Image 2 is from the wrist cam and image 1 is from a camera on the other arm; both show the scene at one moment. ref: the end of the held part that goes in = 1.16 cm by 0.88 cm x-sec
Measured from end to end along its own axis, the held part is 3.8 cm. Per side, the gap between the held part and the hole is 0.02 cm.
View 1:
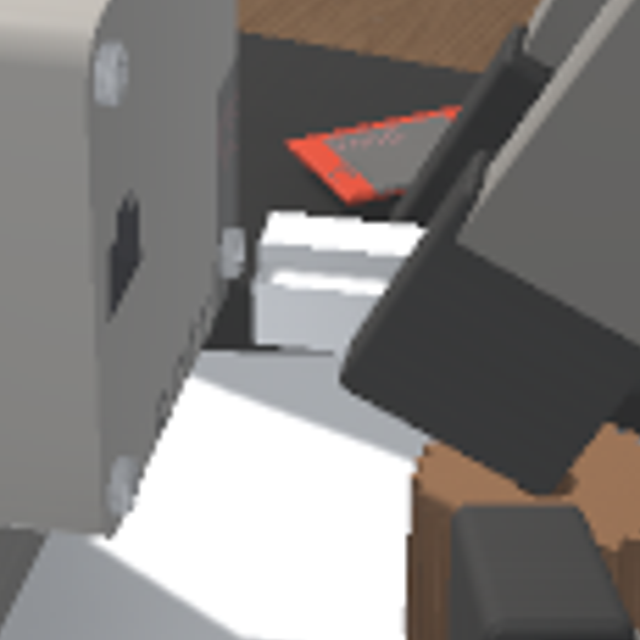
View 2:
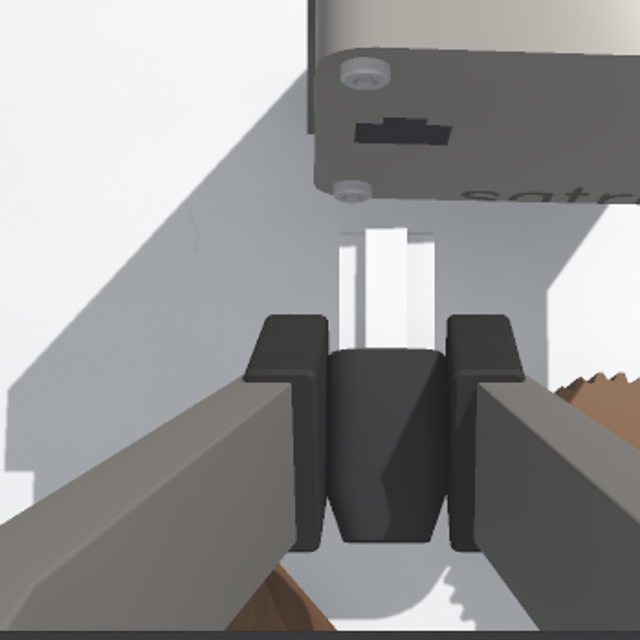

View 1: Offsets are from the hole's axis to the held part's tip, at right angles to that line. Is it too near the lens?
Yes

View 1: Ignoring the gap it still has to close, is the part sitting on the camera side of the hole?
Yes
